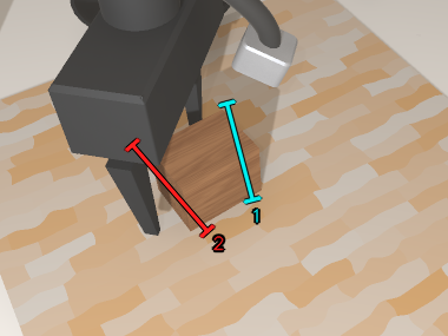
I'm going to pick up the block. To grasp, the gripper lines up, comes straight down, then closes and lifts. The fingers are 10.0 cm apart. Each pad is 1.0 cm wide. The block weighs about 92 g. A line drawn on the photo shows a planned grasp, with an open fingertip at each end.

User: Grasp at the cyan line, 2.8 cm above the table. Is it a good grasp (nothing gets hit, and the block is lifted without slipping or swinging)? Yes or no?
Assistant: No
